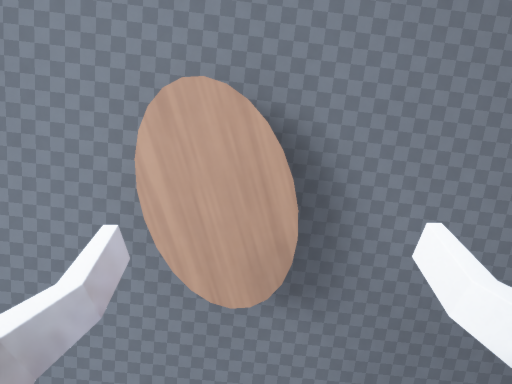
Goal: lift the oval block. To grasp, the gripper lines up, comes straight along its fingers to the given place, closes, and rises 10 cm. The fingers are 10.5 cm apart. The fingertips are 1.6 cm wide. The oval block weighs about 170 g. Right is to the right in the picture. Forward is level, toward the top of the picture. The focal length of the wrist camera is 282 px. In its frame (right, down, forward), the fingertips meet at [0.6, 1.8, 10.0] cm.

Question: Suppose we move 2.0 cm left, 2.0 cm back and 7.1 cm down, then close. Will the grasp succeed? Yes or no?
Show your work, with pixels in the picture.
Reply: Open fingertips: [146, 235] and [317, 234]
Their height above the table: 1.6 cm
Way in: clear.
The fingers overlap it by 2.5 cm from their tips.
Width at the pads: 7.9 cm
Once gripped, the pads press on it about 10° from head-on.
Weight: about 170 g
Center of mass: [221, 194]
The pads can hold that.
Answer: Yes
